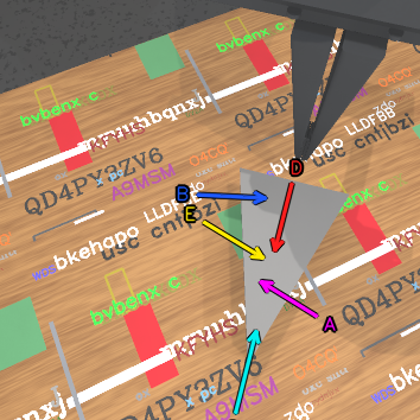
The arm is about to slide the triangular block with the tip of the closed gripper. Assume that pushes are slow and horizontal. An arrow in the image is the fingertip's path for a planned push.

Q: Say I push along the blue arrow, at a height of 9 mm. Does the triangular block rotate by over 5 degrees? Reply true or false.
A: true
